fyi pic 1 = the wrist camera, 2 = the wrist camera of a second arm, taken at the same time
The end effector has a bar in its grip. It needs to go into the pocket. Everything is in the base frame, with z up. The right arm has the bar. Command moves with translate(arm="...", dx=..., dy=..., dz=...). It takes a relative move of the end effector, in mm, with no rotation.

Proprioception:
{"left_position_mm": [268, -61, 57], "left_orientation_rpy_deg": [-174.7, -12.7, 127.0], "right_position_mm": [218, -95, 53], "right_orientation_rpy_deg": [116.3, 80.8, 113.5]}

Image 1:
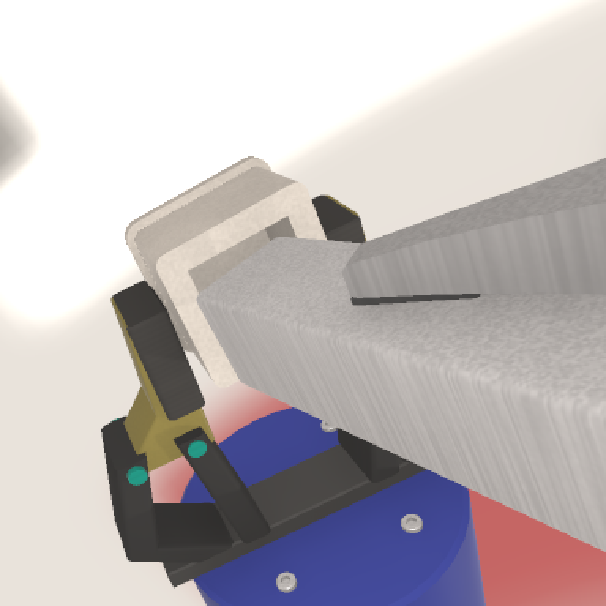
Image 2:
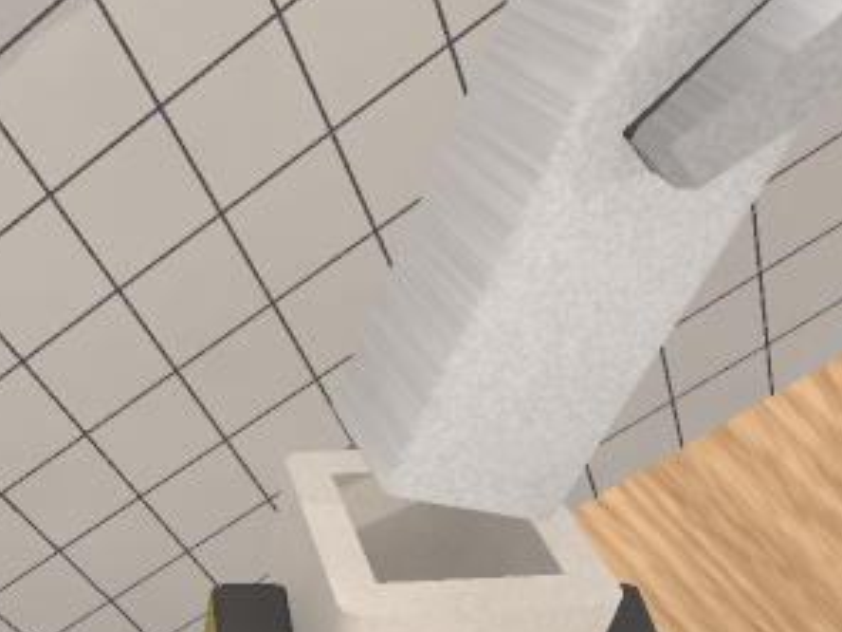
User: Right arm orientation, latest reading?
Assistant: [116.3, 80.8, 113.5]
